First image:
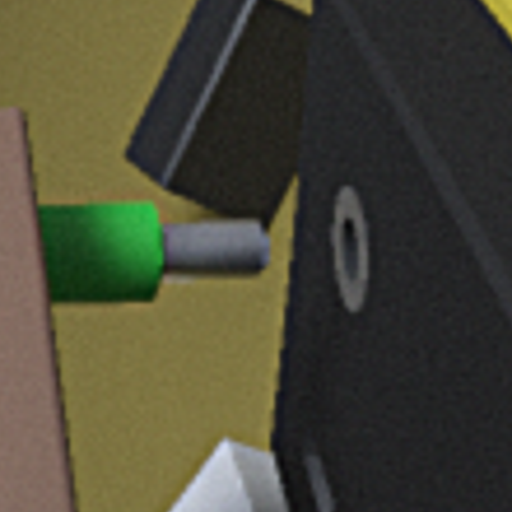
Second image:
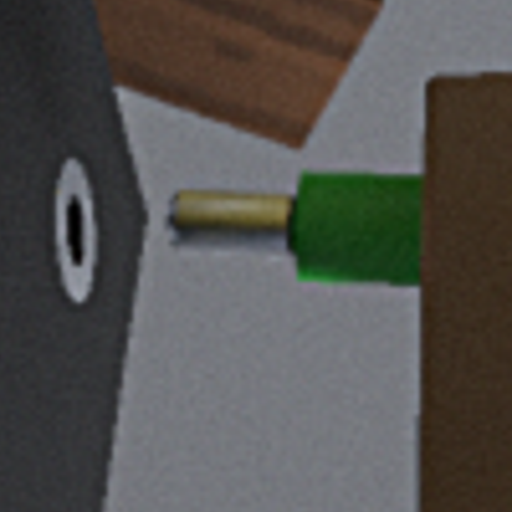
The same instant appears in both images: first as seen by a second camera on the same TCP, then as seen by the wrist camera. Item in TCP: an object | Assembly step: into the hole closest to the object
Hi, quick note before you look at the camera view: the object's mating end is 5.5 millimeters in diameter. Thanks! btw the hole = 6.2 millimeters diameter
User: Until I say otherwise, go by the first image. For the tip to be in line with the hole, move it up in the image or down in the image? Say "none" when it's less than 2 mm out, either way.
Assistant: none
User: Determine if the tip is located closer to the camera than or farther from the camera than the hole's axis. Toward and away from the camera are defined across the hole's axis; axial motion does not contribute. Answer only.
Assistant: Farther
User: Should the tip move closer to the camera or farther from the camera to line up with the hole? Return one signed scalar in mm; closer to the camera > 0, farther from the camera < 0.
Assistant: 0.7
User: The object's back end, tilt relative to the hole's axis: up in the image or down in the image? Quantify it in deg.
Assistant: 2.0 deg up
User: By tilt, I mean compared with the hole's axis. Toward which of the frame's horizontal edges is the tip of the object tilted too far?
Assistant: Toward the bottom edge
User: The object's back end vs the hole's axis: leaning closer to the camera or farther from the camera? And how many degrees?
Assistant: 4.9 deg closer
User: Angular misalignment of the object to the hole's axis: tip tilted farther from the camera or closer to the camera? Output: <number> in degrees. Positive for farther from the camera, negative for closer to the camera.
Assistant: 4.9
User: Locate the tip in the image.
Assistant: (264, 249)
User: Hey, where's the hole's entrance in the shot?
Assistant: (350, 248)
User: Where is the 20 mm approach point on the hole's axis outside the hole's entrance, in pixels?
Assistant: (143, 264)
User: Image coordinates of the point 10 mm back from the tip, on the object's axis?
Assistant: (161, 252)
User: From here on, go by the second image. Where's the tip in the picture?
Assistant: (171, 219)
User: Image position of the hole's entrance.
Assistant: (75, 230)
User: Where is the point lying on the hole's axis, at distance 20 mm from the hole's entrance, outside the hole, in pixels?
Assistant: (307, 221)
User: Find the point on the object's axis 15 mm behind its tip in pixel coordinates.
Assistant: (348, 227)
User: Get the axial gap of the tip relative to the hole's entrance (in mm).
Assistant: 8.3
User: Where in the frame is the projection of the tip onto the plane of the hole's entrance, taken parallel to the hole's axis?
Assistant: (77, 223)
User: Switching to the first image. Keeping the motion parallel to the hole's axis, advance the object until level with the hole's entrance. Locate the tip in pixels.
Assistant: (347, 242)
